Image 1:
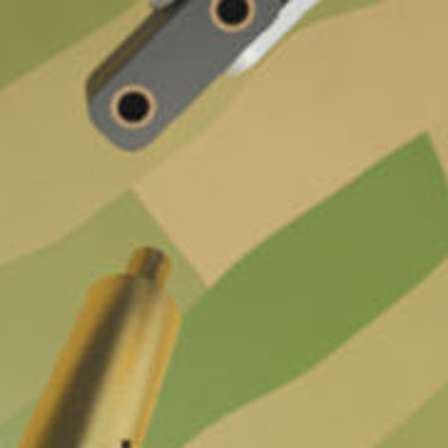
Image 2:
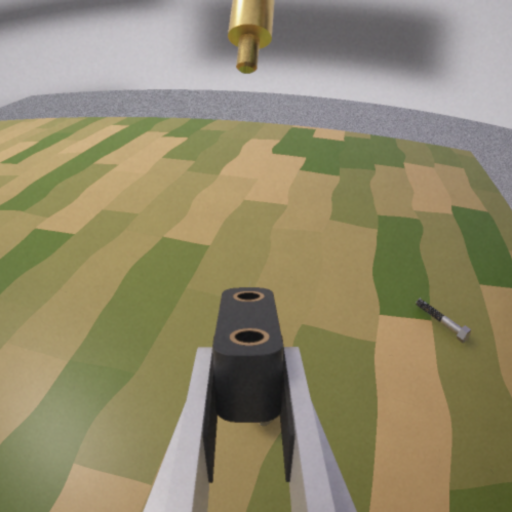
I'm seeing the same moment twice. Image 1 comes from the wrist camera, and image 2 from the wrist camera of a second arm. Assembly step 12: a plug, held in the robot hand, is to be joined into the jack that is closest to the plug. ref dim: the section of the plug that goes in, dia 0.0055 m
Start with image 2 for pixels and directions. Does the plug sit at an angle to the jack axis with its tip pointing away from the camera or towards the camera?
towards
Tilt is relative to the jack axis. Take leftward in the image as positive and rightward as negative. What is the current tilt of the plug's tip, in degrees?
5°
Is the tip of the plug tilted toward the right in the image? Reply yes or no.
no
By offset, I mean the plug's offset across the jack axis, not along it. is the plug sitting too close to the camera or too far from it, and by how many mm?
too far from the camera, 4 mm
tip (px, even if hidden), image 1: (151, 260)
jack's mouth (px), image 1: (133, 107)
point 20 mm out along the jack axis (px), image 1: (143, 141)
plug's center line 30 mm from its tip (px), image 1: (88, 425)
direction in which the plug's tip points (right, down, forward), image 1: [0.27, -0.55, 0.79]
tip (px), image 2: (246, 70)
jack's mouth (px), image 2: (248, 296)
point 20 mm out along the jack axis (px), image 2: (248, 221)
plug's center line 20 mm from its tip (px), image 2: (252, 13)
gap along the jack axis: 59 mm
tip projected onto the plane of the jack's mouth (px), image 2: (248, 291)
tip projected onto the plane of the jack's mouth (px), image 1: (118, 121)
